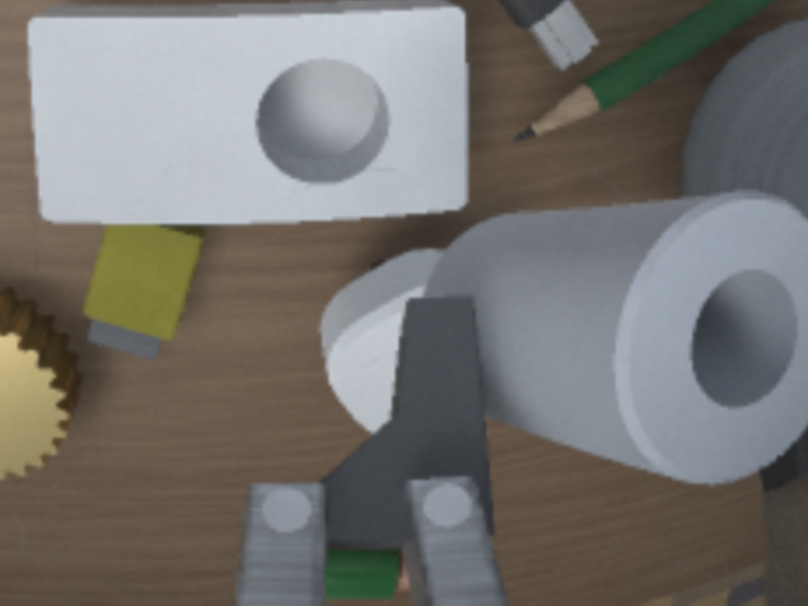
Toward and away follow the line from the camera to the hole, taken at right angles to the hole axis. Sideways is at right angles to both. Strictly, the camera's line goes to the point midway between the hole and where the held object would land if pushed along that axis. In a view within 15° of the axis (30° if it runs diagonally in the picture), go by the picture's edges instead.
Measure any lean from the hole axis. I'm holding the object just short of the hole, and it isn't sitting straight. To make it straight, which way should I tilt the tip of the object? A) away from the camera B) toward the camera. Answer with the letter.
B
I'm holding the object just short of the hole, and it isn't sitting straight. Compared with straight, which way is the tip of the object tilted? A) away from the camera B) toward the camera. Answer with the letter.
A
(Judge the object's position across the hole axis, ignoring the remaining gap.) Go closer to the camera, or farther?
Closer.
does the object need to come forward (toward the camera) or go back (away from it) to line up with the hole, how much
forward, 12.8 mm
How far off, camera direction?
12.8 mm too far from the camera.
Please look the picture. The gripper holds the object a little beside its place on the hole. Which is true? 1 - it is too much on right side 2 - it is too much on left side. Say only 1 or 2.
1
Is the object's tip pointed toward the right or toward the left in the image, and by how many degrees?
Toward the left, 20°
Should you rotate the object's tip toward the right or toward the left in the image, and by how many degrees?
Toward the right, 20°
